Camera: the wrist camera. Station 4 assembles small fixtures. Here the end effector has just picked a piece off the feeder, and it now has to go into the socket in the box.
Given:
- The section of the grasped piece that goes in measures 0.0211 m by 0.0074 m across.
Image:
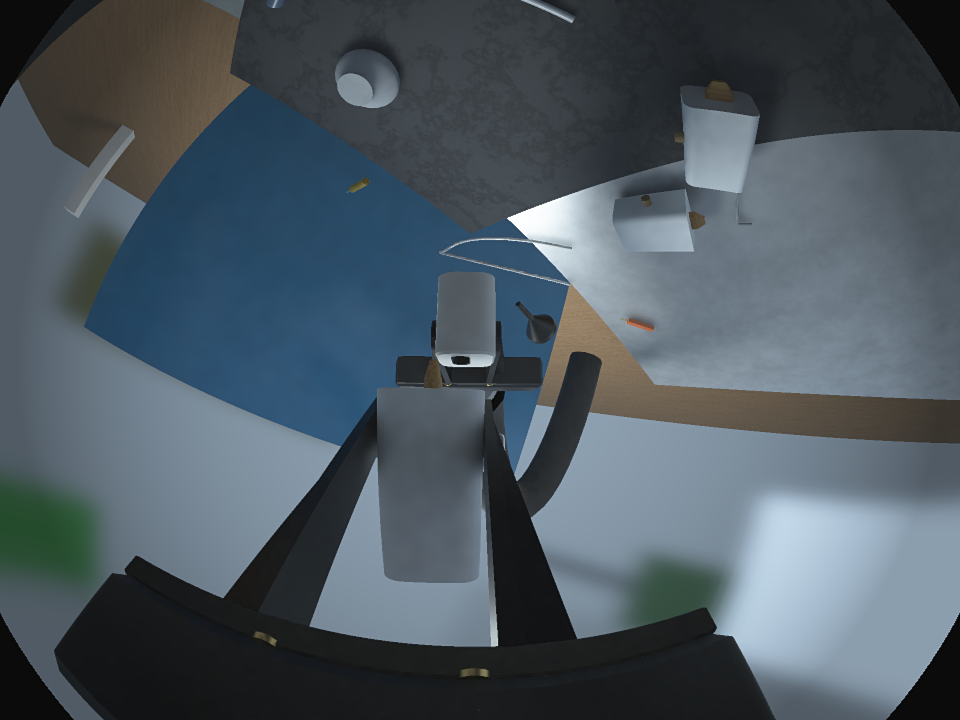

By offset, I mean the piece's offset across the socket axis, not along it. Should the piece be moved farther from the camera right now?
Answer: Yes
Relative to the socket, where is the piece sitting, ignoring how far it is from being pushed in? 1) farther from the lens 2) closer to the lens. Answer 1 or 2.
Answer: 2
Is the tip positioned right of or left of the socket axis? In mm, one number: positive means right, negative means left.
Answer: -12.2
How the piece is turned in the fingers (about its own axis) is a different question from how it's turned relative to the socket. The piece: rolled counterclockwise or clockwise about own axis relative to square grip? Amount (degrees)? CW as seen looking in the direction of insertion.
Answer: 4 degrees clockwise
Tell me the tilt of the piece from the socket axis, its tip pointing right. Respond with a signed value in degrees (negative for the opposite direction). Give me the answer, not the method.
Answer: 0
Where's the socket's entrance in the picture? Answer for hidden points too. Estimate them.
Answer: (461, 360)
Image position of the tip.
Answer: (434, 361)
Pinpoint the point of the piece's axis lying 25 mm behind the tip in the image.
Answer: (432, 419)
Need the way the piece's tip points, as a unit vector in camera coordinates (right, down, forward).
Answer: [0.00, -0.98, 0.19]
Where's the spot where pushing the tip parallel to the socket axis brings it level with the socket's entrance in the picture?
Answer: (434, 354)
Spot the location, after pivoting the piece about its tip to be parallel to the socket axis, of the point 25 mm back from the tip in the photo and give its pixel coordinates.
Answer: (432, 419)
